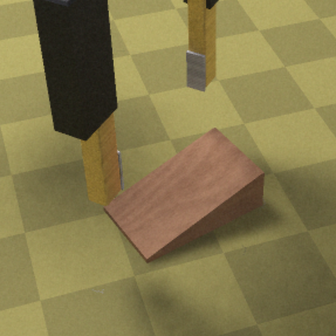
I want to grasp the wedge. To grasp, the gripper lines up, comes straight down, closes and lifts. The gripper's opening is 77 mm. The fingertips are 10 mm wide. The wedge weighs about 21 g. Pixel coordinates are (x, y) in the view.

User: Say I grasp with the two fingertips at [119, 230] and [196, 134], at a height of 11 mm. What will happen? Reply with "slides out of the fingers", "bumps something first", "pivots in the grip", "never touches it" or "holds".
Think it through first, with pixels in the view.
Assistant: Way in: clear.
The fingers overlap it by 7 mm from their tips.
They meet a corner or a slope.
That's too steep for friction to hold.
Answer: slides out of the fingers
